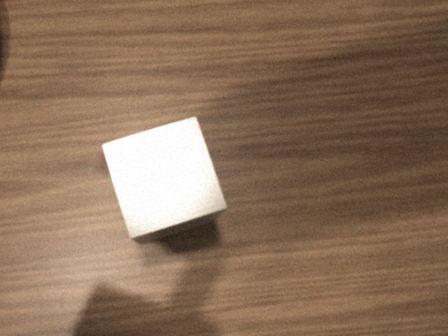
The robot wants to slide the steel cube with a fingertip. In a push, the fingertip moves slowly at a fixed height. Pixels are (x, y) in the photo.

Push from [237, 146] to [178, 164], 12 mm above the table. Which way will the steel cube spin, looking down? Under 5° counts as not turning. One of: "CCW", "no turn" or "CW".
CCW

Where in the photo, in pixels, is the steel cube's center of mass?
[165, 186]

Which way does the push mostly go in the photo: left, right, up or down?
left
